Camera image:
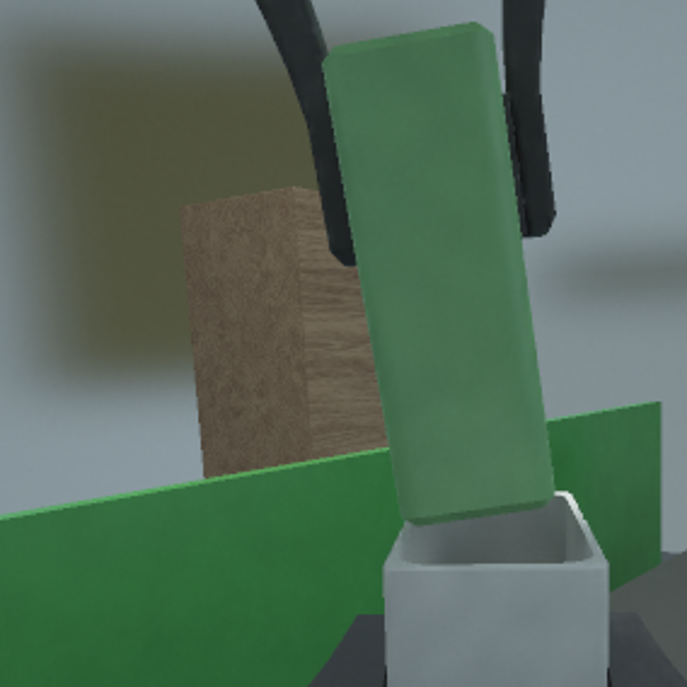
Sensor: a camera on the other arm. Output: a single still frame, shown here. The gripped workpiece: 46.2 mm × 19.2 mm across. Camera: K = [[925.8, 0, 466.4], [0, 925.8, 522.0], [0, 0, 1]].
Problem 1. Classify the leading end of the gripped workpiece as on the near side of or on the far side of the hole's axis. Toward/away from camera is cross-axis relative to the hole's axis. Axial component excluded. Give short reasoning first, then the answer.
Leading end at [480, 483], hole at [494, 522]
Gap along the axis ≈ 4.6 mm
Pushed straight in, it lands at [481, 514]
Its miss has a component of 8.0 px to the far side
Scale that way ≈ 1.29 px/mm
Offset = 8.0 / 1.29 = 6.2 mm
Answer: far side

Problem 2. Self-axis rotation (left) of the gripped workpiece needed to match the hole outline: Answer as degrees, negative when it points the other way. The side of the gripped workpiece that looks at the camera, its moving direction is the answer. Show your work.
Across its leading end, its midline runs from [424, 491] to [537, 474]
Matched to the hole, that would run from [424, 491] to [537, 474]
So it's rolled about 0°
Answer: 0

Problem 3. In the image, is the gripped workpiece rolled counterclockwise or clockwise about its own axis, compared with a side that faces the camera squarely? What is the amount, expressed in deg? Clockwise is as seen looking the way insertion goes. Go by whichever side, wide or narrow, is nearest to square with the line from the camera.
clockwise, 2°

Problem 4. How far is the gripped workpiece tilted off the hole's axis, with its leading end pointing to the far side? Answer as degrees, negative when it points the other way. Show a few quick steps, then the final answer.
If it were straight, the gripped workpiece would be seen about 82° from end-on
It's seen about 79° from end-on
Its tail end leans 82 - 79 = 3° to the near side, so its leading end points to the far side
Answer: 3

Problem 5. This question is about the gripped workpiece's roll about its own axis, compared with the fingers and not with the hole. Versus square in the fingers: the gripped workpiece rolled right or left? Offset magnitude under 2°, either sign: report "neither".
neither

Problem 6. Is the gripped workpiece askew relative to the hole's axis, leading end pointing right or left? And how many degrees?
right, 8°
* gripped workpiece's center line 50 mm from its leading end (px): [424, 114]
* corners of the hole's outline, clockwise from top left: [425, 494], [564, 493], [598, 562], [393, 565]
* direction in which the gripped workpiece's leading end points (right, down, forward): [0.15, 0.96, 0.23]
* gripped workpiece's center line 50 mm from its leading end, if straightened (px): [475, 113]
